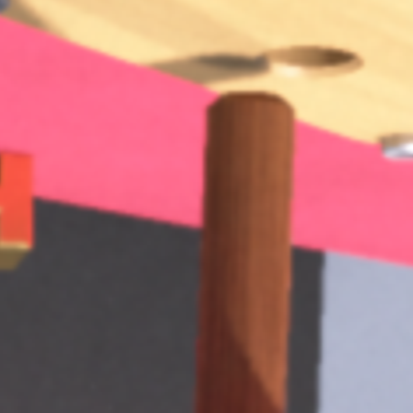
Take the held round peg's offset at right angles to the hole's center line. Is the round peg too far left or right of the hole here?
left

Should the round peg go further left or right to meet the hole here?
right

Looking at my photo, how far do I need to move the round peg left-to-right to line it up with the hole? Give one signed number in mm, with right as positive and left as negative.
+5.7 mm
